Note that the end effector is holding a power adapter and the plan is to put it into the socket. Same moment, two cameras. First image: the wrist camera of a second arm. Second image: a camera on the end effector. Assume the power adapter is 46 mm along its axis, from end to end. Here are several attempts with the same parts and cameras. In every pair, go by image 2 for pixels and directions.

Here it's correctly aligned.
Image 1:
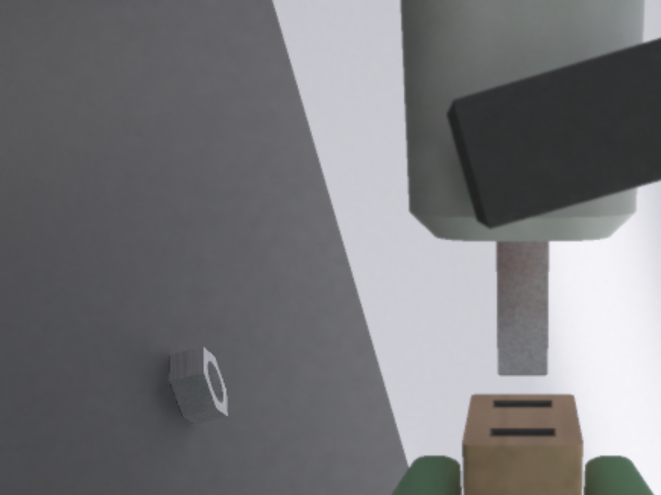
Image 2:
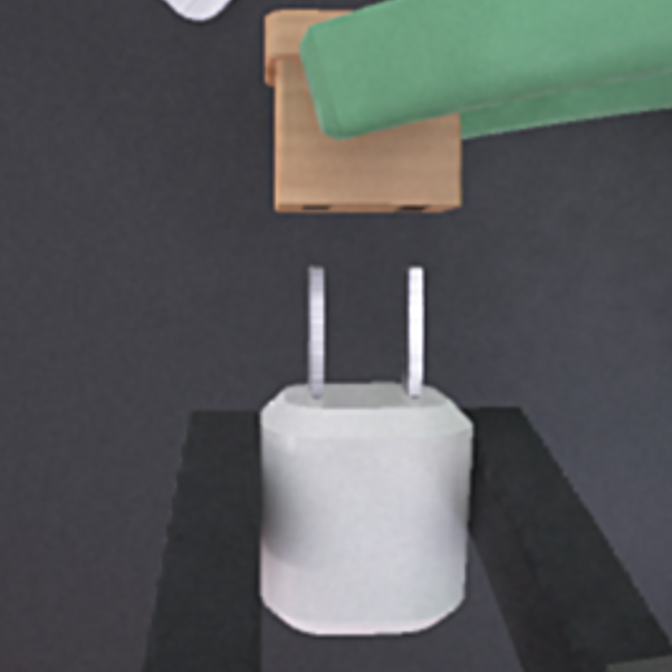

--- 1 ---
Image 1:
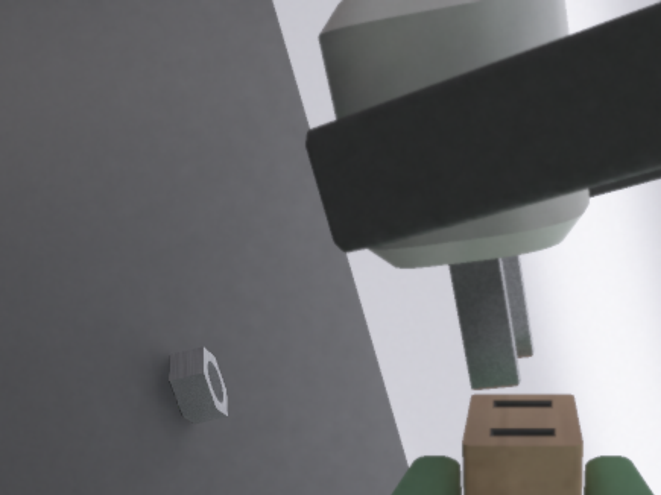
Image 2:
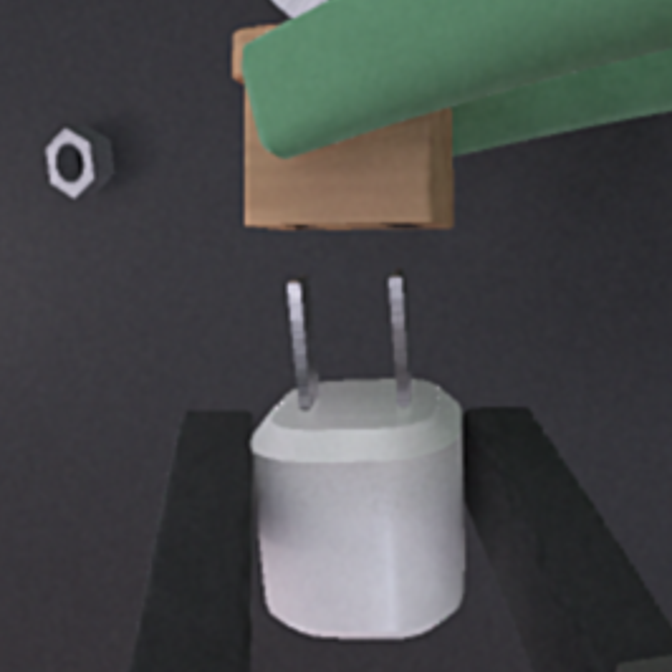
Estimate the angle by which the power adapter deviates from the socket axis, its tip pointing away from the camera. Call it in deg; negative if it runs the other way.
-7.7
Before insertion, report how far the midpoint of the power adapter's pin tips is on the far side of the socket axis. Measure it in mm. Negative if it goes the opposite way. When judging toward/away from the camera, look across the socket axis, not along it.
+2.7
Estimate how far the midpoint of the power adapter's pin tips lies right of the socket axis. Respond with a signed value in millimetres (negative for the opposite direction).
-0.6
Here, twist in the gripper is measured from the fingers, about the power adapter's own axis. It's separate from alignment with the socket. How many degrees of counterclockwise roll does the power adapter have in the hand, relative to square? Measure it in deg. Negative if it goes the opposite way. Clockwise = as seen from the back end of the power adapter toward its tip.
+14.3
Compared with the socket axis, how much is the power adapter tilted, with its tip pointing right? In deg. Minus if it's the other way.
-4.7
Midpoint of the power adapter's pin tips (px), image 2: [347, 274]
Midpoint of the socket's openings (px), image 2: [352, 226]
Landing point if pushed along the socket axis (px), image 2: [347, 227]
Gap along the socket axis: 5.9 mm

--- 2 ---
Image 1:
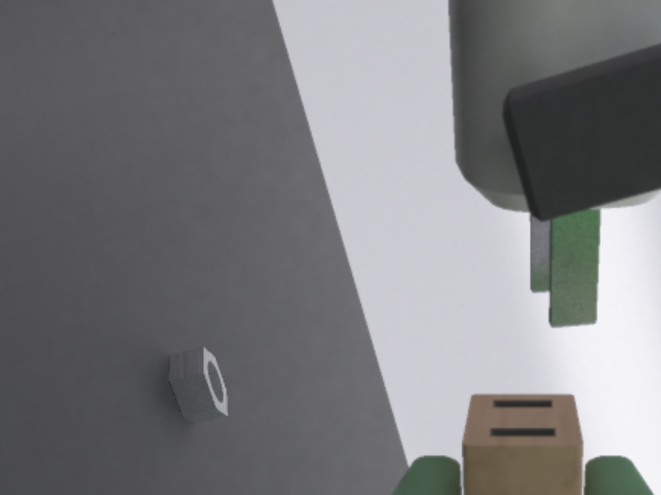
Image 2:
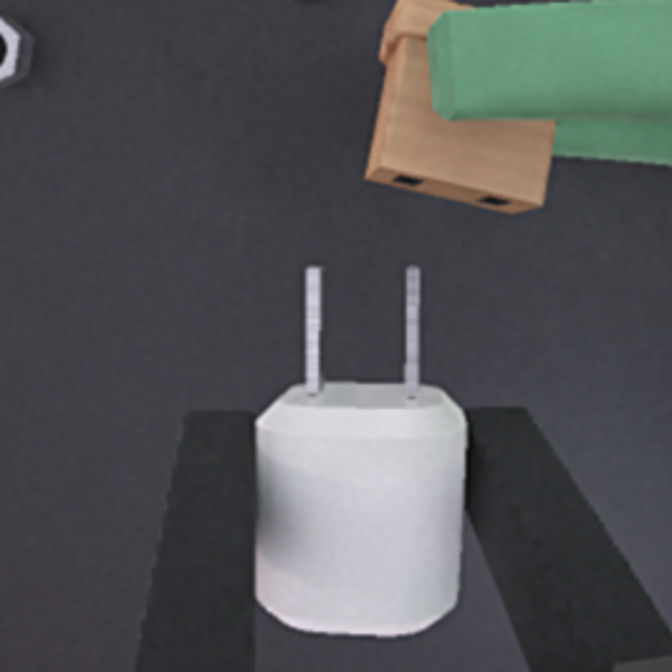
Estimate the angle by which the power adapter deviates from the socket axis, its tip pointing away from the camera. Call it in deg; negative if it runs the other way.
-2.4
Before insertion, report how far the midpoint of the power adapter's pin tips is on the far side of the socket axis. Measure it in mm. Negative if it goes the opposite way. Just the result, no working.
-7.2
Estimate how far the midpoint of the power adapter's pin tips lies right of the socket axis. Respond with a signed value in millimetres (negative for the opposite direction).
-9.4
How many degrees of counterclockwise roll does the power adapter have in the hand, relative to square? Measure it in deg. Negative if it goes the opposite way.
+11.1
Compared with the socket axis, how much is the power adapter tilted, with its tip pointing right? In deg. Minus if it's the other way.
-11.9
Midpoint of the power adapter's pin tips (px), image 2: [364, 265]
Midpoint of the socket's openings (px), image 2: [450, 191]
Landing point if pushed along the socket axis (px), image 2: [384, 169]
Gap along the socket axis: 13.0 mm

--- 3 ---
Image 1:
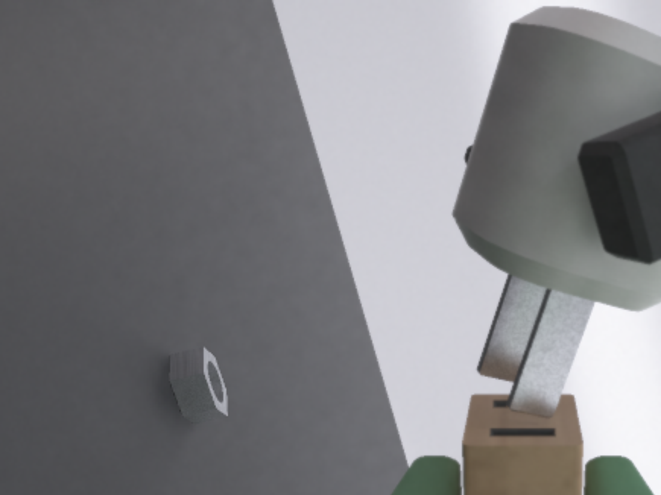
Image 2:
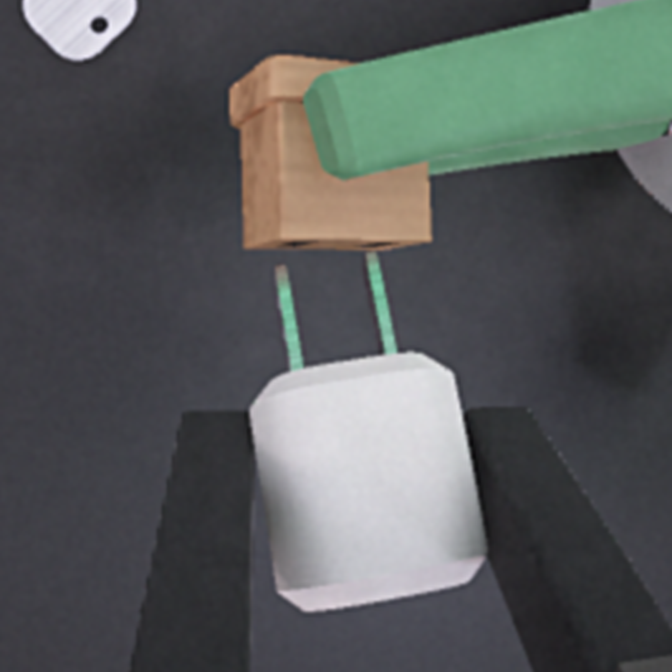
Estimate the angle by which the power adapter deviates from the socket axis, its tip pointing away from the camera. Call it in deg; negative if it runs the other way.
+16.9
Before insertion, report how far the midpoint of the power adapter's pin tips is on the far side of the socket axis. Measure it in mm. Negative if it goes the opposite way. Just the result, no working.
+0.7
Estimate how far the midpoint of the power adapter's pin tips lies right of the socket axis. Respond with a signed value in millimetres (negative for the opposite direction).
-1.9
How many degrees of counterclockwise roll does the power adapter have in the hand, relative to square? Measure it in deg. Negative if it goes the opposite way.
+1.6
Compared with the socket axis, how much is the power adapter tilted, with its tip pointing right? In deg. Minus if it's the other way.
-8.5
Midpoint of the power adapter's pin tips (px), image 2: [324, 264]
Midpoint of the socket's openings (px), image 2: [336, 244]
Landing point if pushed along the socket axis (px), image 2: [323, 245]
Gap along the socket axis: 2.8 mm

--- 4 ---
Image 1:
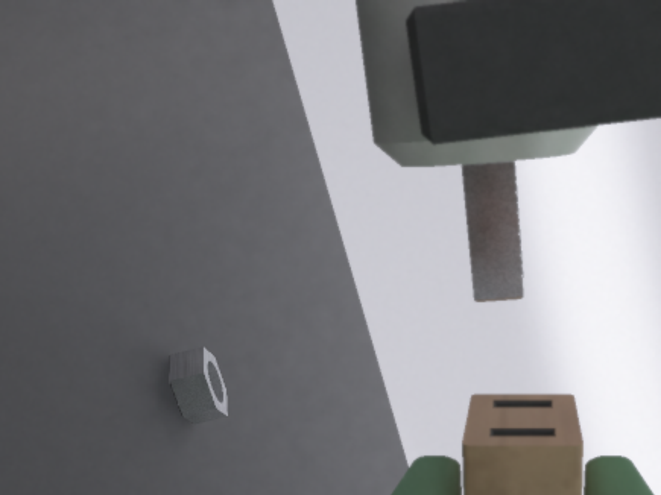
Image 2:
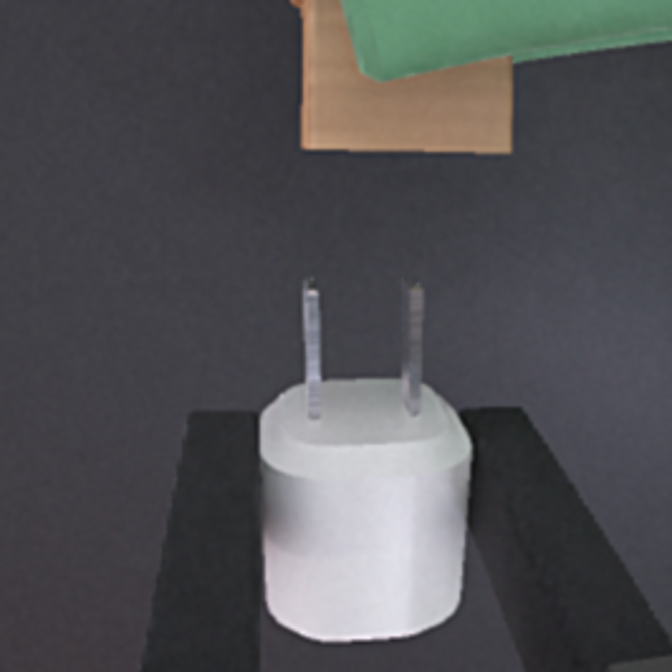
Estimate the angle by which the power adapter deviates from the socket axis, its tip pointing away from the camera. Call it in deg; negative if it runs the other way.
-4.4
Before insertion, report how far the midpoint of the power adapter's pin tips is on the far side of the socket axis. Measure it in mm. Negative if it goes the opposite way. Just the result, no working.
+2.4
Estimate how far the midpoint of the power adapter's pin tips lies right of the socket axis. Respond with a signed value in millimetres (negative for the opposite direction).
-4.6
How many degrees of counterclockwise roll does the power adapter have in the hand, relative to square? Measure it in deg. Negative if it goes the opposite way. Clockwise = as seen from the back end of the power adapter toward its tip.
-0.1
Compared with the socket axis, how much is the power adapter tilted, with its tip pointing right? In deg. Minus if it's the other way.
-1.6
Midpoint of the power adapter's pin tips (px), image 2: [361, 282]
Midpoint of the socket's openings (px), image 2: [402, 149]
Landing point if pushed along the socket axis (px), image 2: [363, 148]
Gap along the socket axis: 16.5 mm
